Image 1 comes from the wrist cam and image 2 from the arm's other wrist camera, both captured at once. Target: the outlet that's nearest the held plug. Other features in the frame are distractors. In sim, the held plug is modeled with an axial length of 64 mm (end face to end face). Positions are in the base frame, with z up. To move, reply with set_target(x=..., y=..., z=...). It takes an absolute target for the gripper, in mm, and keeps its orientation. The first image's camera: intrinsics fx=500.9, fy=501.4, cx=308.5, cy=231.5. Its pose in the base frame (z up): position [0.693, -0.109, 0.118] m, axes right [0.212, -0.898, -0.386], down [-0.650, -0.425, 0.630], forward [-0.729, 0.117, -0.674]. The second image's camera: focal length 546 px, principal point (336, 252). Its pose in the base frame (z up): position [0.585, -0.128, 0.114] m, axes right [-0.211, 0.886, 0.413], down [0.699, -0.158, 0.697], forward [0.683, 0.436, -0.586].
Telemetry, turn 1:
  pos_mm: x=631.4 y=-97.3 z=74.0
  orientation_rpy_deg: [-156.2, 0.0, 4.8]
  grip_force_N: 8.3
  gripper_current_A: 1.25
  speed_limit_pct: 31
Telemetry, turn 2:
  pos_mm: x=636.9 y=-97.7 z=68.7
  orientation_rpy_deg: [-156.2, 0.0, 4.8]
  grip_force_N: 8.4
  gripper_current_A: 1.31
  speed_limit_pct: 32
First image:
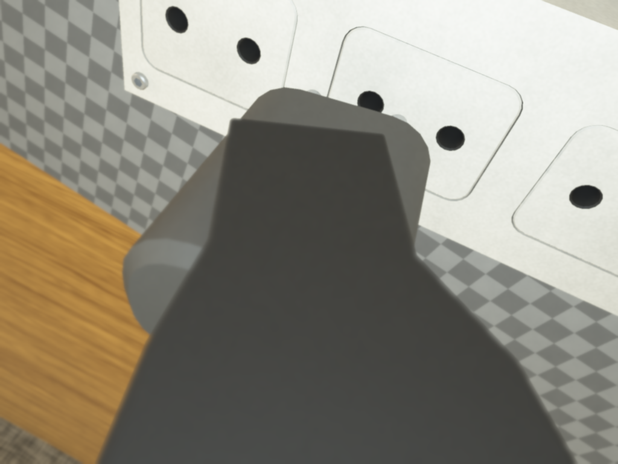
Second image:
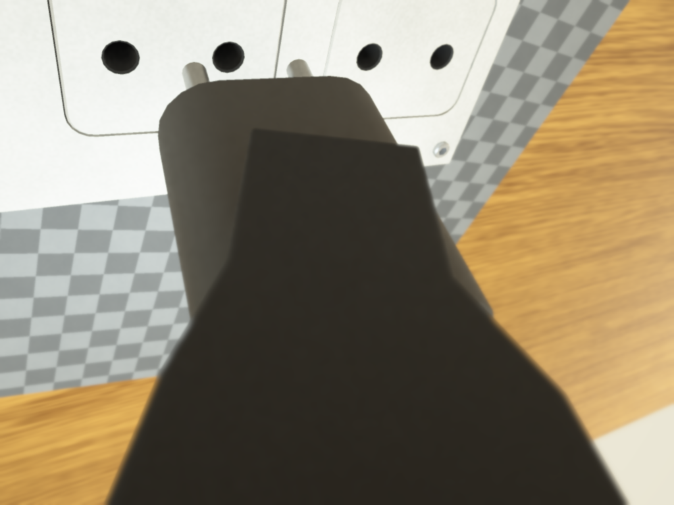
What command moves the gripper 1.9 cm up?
set_target(x=636.9, y=-97.7, z=87.7)
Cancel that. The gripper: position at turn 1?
x=631.4 y=-97.3 z=74.0
